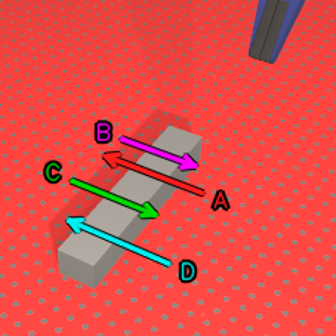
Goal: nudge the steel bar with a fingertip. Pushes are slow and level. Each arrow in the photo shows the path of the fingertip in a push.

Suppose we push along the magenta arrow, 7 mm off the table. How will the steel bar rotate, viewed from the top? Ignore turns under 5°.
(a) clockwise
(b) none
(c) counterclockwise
a

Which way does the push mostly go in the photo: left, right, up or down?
right

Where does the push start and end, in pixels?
From (121, 139) to (194, 165)
